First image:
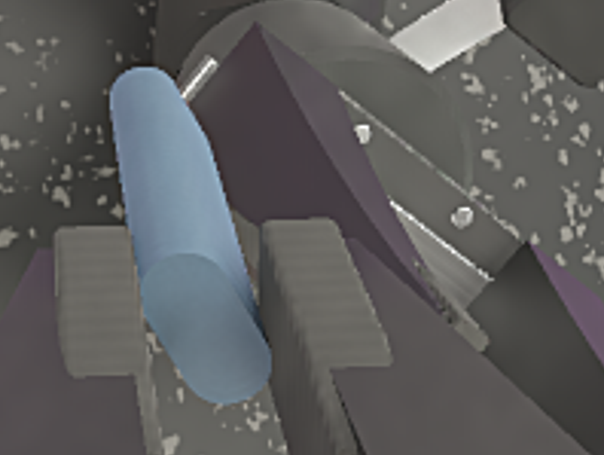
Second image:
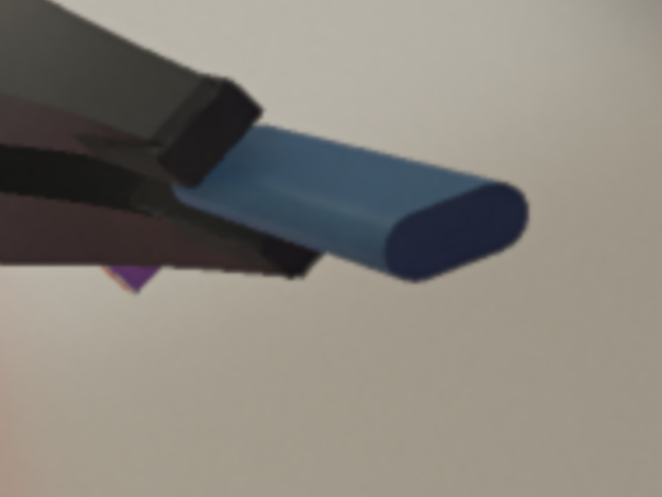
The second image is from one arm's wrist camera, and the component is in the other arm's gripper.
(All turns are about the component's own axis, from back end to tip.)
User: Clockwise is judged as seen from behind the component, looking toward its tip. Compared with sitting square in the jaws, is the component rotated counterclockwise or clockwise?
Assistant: Counterclockwise
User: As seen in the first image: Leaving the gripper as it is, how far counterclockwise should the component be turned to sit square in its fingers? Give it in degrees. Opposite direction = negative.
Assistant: -29
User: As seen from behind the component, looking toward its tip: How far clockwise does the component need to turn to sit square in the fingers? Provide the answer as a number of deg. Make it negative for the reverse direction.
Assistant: 29
